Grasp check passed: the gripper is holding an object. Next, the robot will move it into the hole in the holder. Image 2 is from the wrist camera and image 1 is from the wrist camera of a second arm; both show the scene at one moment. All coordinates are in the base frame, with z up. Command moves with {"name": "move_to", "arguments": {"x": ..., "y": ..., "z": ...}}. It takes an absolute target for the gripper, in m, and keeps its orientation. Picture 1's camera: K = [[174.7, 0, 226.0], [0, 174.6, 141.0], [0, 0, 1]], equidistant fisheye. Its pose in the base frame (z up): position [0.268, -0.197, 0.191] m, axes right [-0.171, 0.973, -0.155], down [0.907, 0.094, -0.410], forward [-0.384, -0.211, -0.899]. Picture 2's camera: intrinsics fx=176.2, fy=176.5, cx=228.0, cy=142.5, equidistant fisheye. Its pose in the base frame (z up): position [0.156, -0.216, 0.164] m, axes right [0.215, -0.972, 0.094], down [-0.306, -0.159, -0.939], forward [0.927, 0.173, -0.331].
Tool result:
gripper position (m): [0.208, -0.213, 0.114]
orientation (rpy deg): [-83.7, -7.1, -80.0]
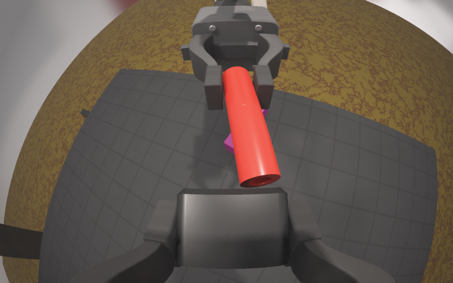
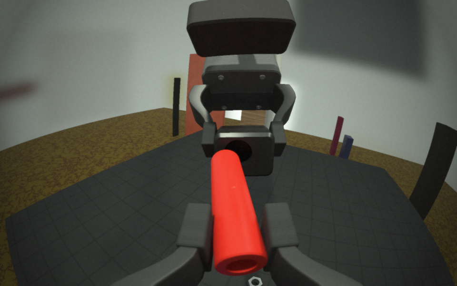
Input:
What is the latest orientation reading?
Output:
[-83.7, -7.1, -80.0]
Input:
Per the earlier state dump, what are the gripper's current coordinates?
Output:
[0.208, -0.213, 0.114]
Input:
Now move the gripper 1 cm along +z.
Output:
{"name": "move_to", "arguments": {"x": 0.208, "y": -0.213, "z": 0.124}}
